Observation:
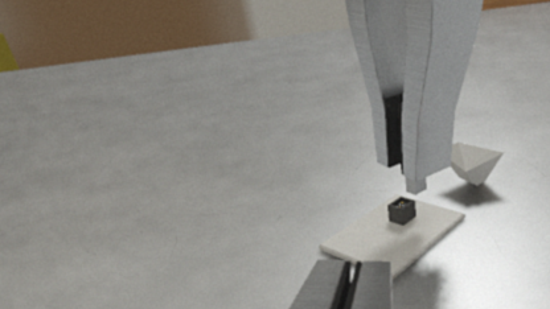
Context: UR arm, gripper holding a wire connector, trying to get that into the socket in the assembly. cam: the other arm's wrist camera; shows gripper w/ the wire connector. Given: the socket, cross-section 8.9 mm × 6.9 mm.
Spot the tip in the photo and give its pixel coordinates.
[416, 191]
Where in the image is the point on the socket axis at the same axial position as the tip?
[400, 189]
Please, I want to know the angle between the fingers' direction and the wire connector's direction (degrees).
3 deg
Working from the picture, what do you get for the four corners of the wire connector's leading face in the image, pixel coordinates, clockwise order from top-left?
[406, 192], [417, 186], [427, 189], [415, 195]
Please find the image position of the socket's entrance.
[401, 202]
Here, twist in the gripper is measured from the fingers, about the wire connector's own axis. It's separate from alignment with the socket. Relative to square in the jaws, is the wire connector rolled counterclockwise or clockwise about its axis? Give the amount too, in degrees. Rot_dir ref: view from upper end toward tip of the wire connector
Unclear from this view: somewhere between 27 deg clockwise and 10 deg counterclockwise. A closer look or another angle would help.
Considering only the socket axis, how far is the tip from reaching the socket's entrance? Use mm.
7.7 mm
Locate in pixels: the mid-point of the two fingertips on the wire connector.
[413, 164]
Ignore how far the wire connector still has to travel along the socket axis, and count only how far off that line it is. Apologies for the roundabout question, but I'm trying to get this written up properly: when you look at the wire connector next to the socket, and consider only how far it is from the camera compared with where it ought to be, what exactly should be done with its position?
Move it farther from the camera
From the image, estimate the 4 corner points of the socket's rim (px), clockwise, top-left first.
[390, 204], [401, 197], [411, 200], [401, 207]
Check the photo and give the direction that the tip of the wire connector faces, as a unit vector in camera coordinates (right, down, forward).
[0.08, 0.87, 0.49]
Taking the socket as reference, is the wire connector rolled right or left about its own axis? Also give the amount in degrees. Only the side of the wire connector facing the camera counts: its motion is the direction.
Unclear from this view: probably between 19 deg left and 18 deg right. A closer look or another angle would help.
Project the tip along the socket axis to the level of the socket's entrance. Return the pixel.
[417, 204]
